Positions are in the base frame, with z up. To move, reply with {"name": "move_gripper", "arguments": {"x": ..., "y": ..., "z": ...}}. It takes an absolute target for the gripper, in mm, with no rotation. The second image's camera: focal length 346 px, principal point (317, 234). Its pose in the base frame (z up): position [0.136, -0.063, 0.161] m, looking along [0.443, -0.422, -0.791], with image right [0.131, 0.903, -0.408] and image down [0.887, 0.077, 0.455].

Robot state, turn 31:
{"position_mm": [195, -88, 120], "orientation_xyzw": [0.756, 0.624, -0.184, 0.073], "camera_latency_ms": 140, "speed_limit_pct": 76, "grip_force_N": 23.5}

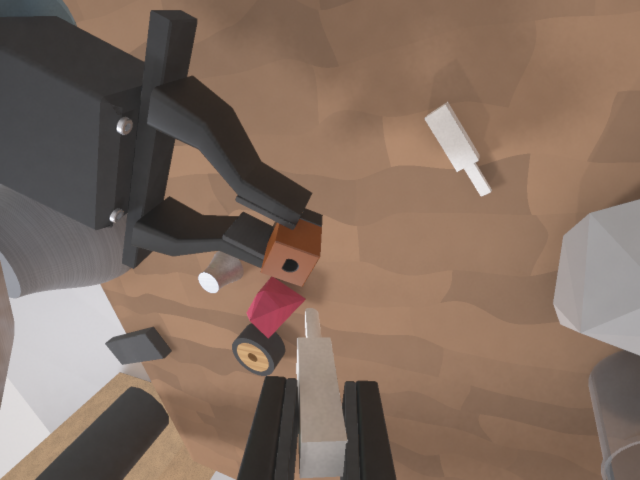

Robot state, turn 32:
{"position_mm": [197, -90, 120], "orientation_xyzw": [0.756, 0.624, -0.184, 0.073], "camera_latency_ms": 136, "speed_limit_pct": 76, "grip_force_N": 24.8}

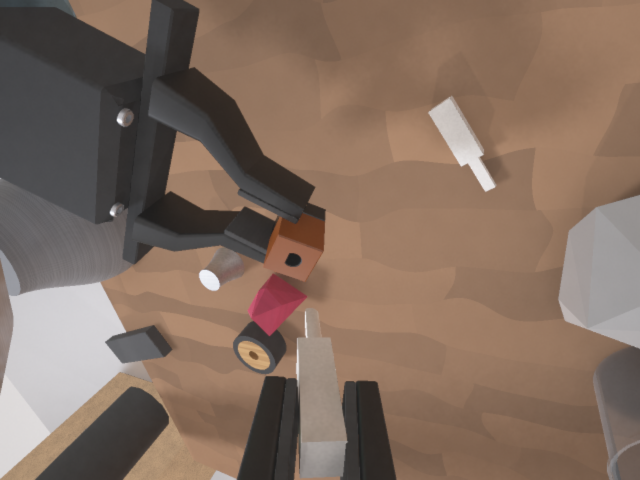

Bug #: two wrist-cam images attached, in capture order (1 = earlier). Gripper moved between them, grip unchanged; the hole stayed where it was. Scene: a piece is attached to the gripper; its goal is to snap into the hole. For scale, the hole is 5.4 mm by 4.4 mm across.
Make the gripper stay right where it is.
{"name": "move_gripper", "arguments": {"x": 197, "y": -90, "z": 120}}
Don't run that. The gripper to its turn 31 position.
{"name": "move_gripper", "arguments": {"x": 195, "y": -88, "z": 120}}
